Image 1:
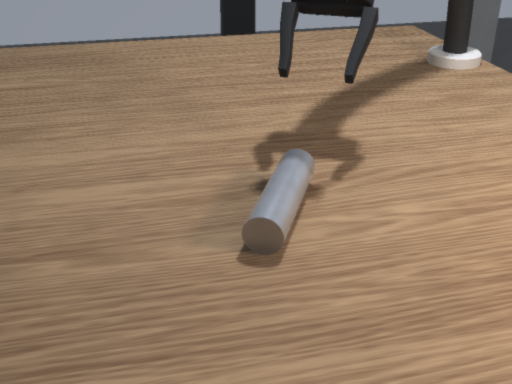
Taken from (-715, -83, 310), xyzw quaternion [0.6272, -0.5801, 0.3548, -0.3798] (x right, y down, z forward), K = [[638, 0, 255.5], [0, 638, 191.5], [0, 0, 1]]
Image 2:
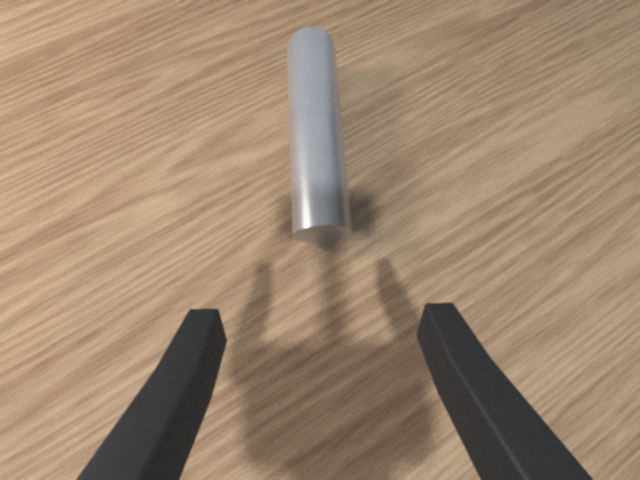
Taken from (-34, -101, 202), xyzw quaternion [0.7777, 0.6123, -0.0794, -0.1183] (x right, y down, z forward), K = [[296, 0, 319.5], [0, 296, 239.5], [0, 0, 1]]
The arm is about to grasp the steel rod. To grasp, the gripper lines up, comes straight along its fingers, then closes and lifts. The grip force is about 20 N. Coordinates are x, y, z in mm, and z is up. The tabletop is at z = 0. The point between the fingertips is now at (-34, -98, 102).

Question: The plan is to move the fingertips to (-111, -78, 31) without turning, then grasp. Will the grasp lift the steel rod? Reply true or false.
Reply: false

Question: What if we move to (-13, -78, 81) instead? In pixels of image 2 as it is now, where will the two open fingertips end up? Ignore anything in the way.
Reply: (302, 370) and (470, 365)

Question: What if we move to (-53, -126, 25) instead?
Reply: (209, 304) and (319, 301)

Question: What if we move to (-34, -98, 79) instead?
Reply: (240, 326) and (400, 322)

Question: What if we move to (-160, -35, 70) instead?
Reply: (319, 69) and (433, 69)
